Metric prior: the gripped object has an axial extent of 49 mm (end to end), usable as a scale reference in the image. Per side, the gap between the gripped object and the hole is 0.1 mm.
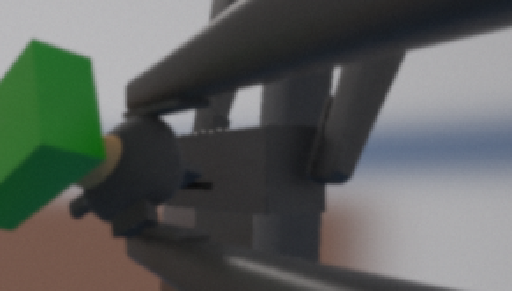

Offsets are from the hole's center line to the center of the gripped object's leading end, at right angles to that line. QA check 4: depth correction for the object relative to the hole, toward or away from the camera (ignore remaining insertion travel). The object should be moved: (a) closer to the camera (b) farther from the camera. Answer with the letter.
b

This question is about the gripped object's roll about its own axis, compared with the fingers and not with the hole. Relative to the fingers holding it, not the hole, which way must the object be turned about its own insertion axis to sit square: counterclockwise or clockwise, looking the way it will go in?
Clockwise

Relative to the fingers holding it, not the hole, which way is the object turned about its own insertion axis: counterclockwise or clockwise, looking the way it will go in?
Counterclockwise

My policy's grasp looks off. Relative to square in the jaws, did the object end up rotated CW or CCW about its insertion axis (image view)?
CCW

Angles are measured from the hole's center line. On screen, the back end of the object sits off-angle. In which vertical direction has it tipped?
Up

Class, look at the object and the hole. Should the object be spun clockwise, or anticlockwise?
clockwise

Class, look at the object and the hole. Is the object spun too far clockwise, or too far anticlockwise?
anticlockwise

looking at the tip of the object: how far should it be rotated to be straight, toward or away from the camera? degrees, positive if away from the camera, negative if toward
-5°
